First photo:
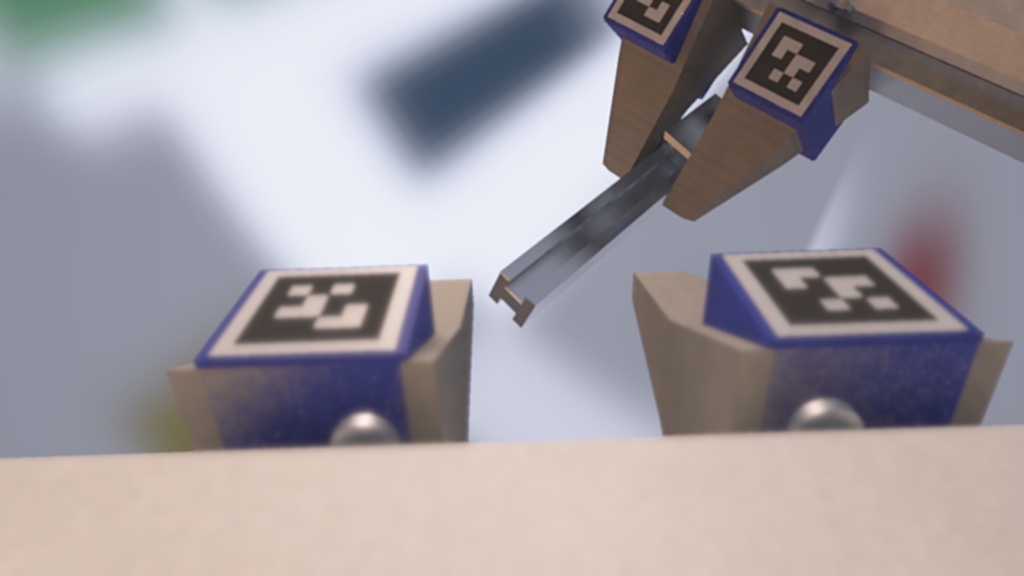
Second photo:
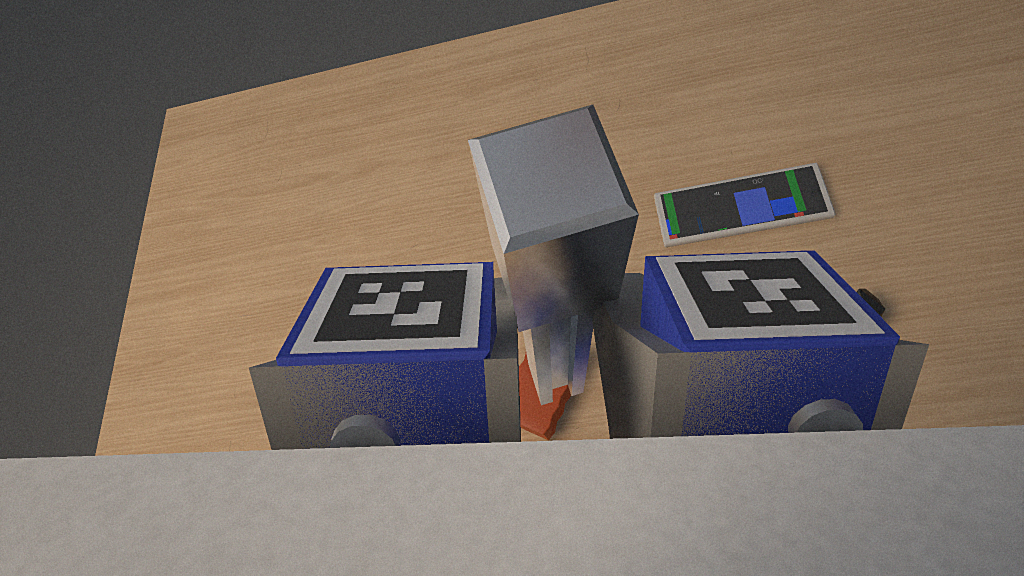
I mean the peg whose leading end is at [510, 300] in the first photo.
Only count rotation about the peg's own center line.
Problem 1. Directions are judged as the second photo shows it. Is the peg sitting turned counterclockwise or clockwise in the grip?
counterclockwise

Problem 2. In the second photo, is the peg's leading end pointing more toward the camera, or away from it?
away
